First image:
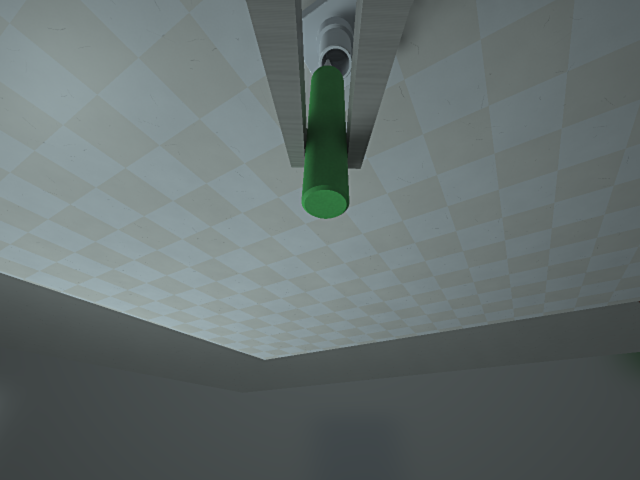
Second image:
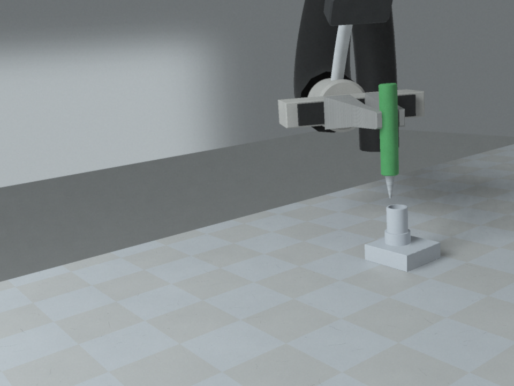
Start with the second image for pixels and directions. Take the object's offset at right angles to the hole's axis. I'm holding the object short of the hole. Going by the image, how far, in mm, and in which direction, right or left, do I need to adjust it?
5 mm, right
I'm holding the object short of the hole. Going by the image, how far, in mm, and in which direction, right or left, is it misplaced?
5 mm, left
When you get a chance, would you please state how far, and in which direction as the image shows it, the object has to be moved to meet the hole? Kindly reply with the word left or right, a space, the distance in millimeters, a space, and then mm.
right 5 mm
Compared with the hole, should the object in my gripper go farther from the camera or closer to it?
It should go closer to the camera.
